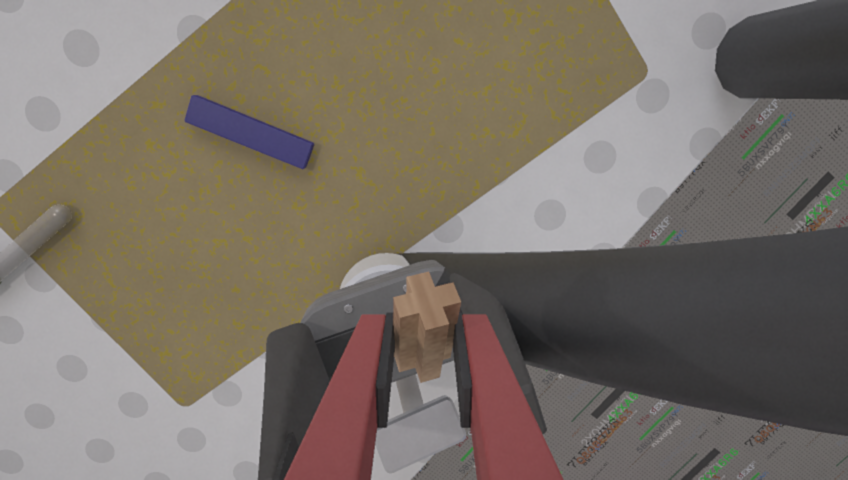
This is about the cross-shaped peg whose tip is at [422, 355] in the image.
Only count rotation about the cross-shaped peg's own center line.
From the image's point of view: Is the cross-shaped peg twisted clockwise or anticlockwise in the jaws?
Anticlockwise
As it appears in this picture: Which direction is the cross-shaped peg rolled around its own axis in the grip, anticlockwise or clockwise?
Anticlockwise
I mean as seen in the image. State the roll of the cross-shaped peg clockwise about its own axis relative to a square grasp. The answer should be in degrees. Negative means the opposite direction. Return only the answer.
-18
